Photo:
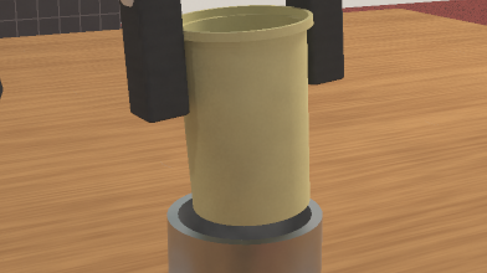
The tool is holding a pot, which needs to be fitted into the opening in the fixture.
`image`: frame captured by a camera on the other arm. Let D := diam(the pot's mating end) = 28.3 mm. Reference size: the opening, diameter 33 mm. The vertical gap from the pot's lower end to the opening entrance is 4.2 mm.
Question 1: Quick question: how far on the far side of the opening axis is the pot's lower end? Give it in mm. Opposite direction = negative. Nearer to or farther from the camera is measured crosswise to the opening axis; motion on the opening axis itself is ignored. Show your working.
Lower end at [251, 200], opening at [244, 211]
Gap along the axis ≈ 4.2 mm
Pushed straight in, it lands at [251, 216]
Its miss has a component of 5.0 px closer to the camera
Scale that way ≈ 1.58 px/mm
Offset = 5.0 / 1.58 = 3.2 mm
Answer: -3.2
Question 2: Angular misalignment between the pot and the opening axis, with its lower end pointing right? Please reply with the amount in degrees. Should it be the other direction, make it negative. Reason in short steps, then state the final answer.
Lower end at [251, 200]
30 mm back along its center line: [244, 81]
If it were straight, that would be at [251, 79]
The difference has a component of 7.6 px left
At about 4.29 px/mm, that's 7.6 / 4.29 = 1.8 mm
Its top leans asin(1.8 / 30) = 3° that way, so its lower end points right
Answer: 3
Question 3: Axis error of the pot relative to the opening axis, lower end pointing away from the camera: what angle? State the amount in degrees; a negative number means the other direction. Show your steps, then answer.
If it were straight, the pot would be seen about 68° from end-on
It's seen about 66° from end-on
Its top leans 68 - 66 = 2° closer to the camera, so its lower end points farther from the camera
Answer: 2
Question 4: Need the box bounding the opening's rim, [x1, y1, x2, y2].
[178, 188, 311, 239]
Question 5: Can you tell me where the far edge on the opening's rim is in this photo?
[245, 188]
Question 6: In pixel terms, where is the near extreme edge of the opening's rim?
[244, 239]
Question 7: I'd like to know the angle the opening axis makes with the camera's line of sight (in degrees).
68°
